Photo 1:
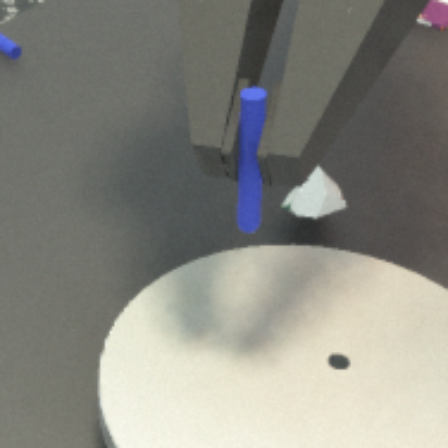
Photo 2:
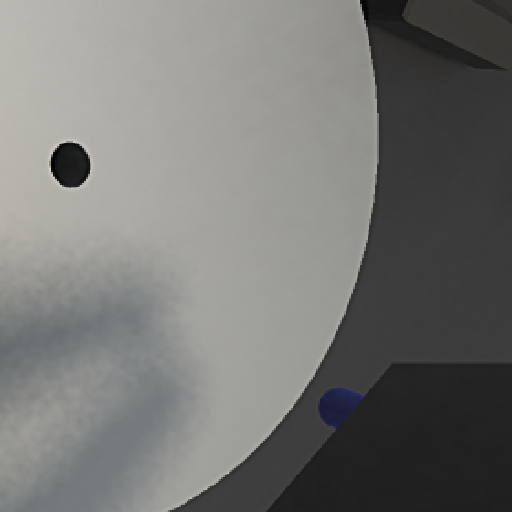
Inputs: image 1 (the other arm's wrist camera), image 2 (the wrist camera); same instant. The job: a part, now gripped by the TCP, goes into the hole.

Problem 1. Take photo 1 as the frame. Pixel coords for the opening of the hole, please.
[338, 361]

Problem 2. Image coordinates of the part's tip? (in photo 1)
[248, 230]

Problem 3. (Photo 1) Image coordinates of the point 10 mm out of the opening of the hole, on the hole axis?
[348, 329]

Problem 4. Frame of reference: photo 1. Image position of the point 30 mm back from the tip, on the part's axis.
[253, 96]

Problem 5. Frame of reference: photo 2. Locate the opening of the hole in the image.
[70, 164]

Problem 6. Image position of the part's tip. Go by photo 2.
[323, 401]

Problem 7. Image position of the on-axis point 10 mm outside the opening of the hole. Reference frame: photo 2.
[127, 174]

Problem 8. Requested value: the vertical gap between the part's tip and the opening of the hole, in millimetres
31.0 mm

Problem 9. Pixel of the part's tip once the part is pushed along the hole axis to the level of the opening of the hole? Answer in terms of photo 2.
[143, 345]

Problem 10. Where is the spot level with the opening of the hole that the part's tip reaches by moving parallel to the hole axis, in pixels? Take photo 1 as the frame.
[230, 337]

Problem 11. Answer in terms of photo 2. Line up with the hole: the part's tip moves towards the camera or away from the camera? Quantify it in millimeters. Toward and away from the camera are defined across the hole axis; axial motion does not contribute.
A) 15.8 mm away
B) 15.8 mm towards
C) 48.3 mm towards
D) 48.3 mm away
B

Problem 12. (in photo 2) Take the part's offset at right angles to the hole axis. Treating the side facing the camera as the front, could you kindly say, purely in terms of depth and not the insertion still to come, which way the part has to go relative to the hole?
Toward the front
